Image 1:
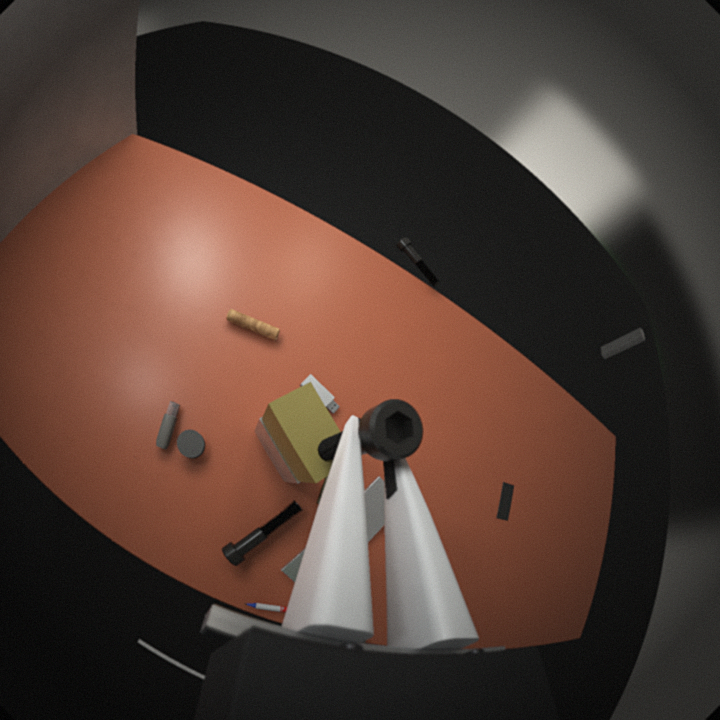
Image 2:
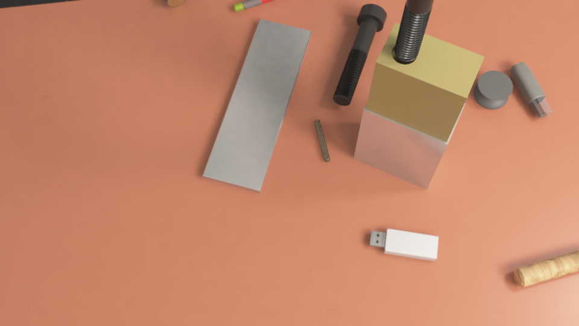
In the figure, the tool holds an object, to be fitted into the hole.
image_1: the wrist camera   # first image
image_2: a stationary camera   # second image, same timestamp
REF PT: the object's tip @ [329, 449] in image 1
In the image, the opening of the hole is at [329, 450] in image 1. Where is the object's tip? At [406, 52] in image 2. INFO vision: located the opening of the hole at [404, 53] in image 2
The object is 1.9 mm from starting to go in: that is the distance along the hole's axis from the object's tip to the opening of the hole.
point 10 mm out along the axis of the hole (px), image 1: [333, 448]
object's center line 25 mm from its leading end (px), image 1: [341, 445]
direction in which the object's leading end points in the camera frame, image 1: [-0.37, 0.34, 0.86]
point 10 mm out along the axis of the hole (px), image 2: [406, 44]
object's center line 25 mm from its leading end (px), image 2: [412, 29]
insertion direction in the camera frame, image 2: [0.00, 0.42, 0.91]
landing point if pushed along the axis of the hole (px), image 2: [405, 53]
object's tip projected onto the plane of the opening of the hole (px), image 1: [328, 449]
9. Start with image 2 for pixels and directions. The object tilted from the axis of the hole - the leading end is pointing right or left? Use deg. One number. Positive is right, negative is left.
0
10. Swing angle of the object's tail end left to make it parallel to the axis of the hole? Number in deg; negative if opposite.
0
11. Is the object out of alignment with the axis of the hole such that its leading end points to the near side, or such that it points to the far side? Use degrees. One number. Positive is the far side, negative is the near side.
0
